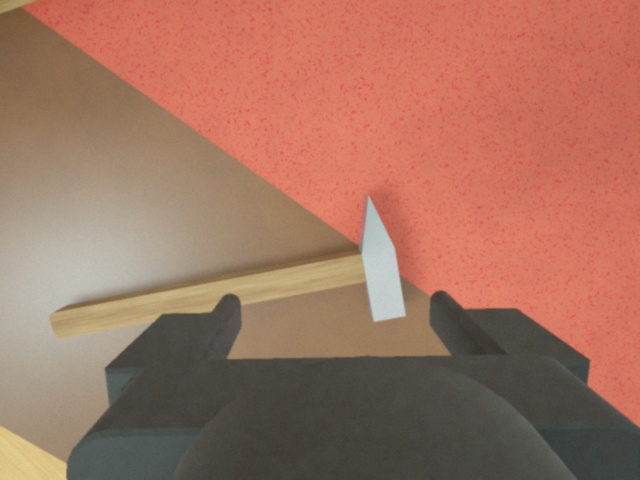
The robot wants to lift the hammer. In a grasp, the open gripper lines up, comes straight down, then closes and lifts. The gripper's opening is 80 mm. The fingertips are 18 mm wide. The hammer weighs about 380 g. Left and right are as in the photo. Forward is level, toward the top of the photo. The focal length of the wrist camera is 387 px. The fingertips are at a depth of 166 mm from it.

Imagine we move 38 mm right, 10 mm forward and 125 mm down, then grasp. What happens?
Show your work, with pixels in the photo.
Open fingertips: [325, 238] and [432, 236]
Their height above the table: 13 mm
Way in: clear.
The fingers overlap it by 10 mm from their tips.
Width at the pads: 22 mm
Once gripped, the pads press on it about 15° from head-on.
Weight: about 380 g
Center of mass: [353, 271], 30 mm horizontally from the middle of where it's gripped
The pads can hold that.
Answer: It's held firmly, and lifts cleanly.
